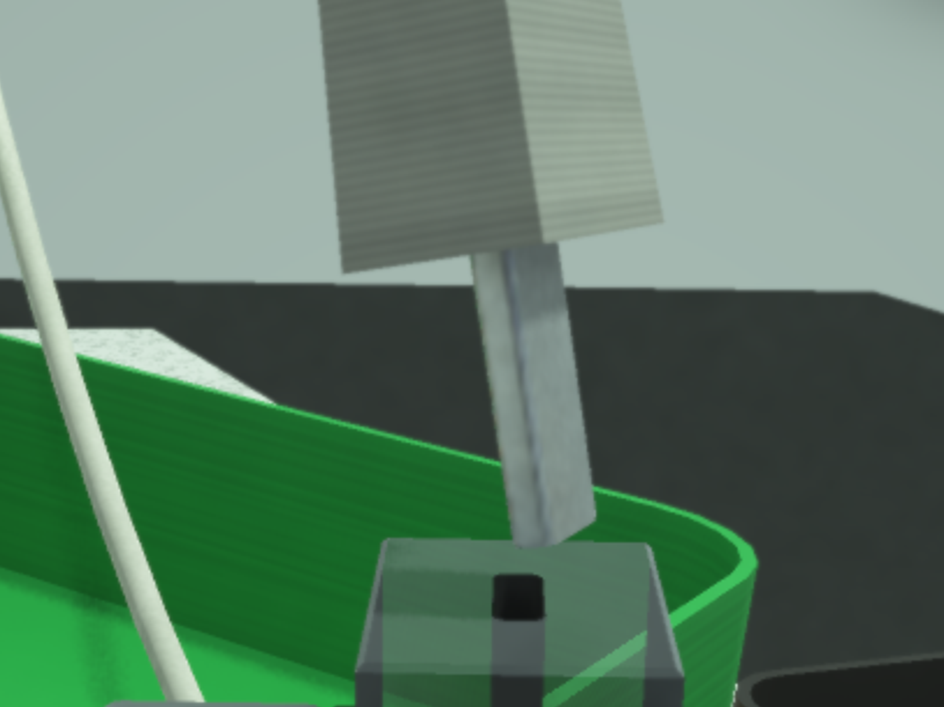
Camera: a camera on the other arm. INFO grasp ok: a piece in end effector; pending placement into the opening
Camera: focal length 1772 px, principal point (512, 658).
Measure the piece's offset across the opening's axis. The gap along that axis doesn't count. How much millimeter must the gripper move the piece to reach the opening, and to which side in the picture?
1.9 mm to the left
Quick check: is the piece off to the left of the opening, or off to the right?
It's off to the right.
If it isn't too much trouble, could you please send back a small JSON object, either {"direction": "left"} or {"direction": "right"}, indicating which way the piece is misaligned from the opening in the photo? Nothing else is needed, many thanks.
{"direction": "right"}
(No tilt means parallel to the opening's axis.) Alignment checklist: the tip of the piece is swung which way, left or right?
right
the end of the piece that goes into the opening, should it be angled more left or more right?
left
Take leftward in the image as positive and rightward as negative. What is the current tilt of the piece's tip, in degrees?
-10°
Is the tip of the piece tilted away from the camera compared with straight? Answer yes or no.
no
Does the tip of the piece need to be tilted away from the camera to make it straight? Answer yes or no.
yes
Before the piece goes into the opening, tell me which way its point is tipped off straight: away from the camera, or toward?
Toward
